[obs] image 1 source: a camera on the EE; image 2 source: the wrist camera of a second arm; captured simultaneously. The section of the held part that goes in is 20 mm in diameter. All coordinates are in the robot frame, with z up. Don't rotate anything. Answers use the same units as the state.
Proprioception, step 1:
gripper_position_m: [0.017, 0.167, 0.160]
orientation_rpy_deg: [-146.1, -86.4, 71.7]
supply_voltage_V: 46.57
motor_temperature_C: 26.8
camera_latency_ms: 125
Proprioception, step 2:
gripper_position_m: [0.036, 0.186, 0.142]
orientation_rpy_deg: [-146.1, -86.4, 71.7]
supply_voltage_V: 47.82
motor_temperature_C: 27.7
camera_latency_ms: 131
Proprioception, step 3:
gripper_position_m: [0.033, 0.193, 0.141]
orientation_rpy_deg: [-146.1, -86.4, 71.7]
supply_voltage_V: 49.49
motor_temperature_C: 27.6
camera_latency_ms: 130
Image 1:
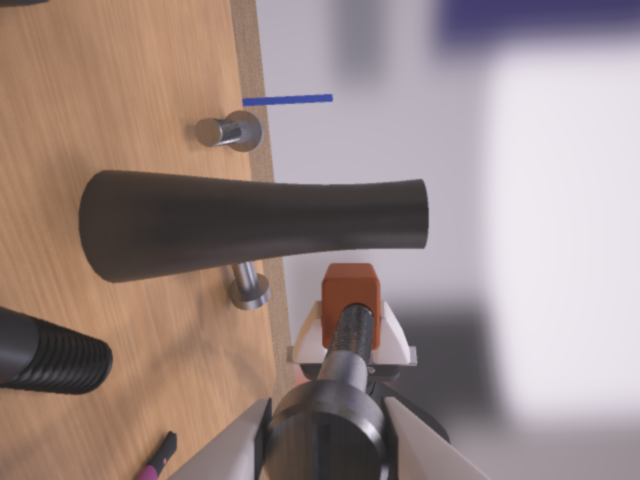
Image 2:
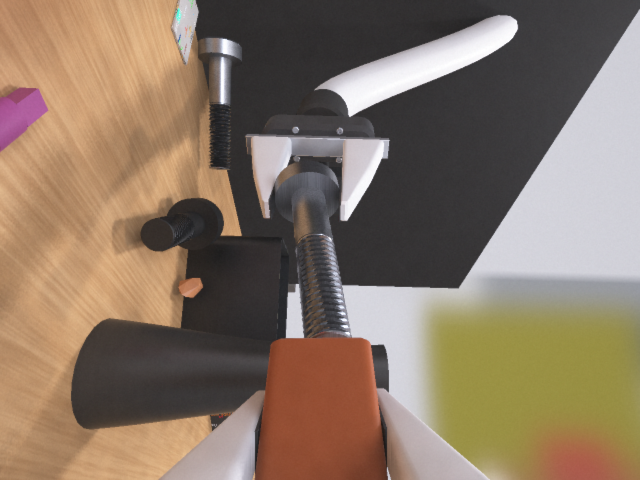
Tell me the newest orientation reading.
[-146.1, -86.4, 71.7]
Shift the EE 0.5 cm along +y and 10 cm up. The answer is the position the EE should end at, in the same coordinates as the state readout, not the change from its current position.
[0.033, 0.198, 0.241]
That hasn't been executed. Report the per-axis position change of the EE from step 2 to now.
[-0.003, 0.007, -0.001]
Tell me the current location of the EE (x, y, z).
[0.033, 0.193, 0.141]
